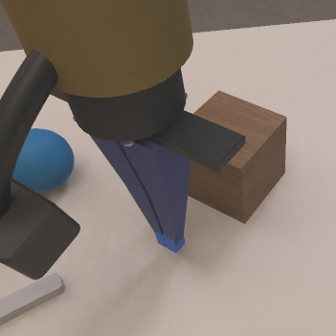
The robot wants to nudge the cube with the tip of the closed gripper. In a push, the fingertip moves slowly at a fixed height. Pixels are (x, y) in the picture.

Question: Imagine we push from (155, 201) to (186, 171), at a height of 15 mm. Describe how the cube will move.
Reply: It slides, and turns clockwise by about 10° (seen from above).
